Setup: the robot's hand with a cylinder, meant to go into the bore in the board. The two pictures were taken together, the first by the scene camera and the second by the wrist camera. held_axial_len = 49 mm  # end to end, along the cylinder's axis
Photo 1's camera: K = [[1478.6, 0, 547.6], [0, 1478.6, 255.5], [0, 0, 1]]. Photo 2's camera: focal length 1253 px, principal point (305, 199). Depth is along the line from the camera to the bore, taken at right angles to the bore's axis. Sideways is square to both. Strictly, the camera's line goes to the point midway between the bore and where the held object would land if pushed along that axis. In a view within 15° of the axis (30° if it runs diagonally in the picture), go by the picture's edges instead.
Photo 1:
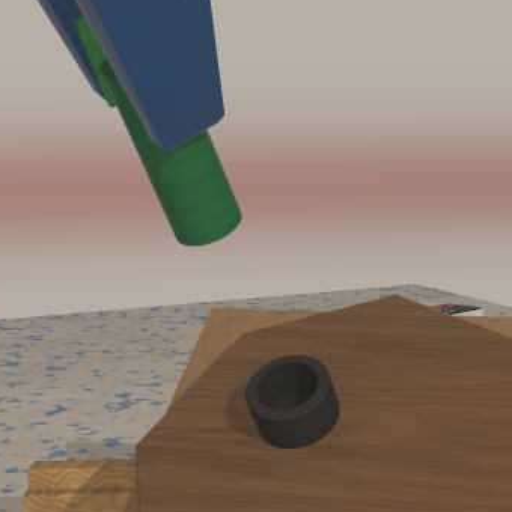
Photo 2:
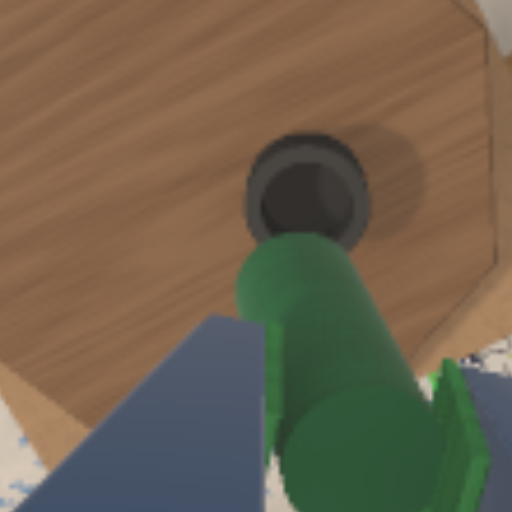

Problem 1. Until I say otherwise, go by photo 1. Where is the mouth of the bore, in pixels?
(287, 385)
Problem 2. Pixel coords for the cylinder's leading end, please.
(208, 225)
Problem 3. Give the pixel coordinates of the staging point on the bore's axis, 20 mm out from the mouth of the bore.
(270, 339)
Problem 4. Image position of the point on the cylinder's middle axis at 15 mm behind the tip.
(187, 176)
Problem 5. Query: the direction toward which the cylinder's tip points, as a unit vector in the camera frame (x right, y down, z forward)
[0.21, 0.78, 0.59]
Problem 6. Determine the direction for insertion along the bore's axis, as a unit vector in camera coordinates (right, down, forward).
[0.12, 0.72, 0.69]
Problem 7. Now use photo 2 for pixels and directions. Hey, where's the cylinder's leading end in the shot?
(297, 290)
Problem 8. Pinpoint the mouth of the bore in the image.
(307, 207)
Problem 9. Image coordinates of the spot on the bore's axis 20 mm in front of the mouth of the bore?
(308, 236)
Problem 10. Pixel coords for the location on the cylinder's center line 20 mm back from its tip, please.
(319, 348)
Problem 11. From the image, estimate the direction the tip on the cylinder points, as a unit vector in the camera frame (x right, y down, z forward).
[-0.15, -0.29, 0.95]
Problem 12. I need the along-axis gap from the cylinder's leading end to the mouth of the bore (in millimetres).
70
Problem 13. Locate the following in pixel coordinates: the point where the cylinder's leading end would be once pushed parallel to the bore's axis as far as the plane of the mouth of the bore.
(296, 174)
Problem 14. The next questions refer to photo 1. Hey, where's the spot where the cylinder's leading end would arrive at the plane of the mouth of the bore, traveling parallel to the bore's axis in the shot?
(276, 404)
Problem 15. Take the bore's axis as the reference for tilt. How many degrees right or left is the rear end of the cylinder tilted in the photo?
2° left.
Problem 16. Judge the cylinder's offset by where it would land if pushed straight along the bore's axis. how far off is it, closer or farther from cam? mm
closer, 5 mm
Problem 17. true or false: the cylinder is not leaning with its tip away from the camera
true
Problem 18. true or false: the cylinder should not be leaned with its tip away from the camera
false
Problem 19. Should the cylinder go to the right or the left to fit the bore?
It should go to the right.
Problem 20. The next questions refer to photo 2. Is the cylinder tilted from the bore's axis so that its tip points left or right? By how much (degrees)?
8° left
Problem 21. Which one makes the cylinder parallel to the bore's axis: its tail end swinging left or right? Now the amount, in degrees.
8° left
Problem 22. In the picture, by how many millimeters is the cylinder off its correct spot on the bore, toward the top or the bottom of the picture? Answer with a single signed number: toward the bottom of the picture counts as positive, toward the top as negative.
-7 mm
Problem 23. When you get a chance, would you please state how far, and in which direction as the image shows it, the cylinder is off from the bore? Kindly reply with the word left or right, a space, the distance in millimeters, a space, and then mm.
left 2 mm
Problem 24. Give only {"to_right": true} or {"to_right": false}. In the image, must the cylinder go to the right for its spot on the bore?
{"to_right": true}
